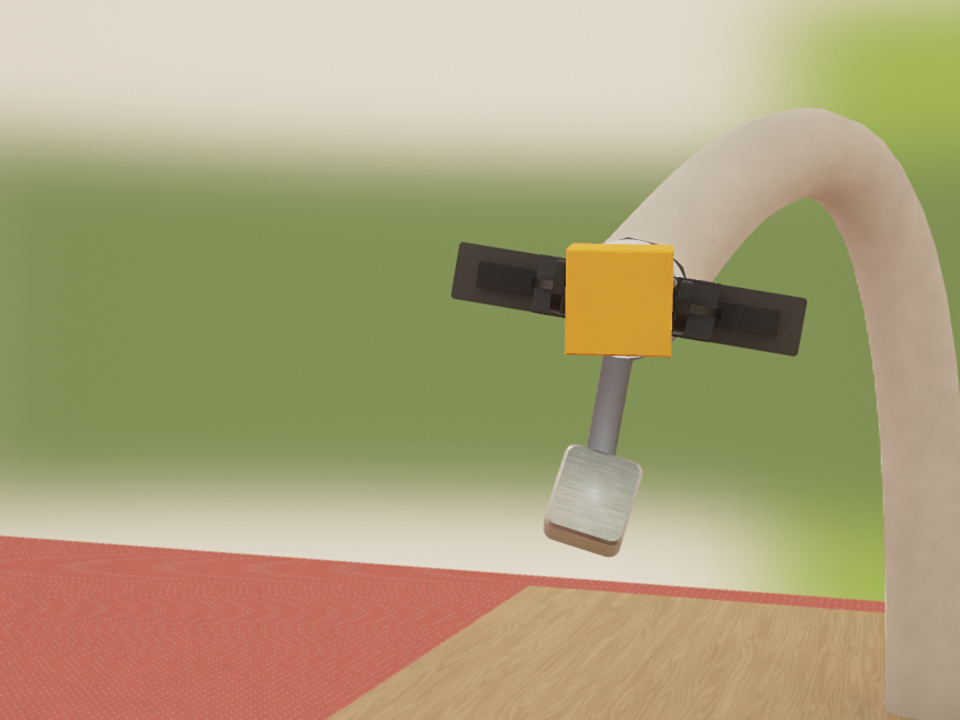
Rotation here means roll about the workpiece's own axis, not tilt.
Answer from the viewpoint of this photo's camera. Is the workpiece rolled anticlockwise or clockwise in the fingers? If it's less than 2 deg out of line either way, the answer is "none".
Anticlockwise
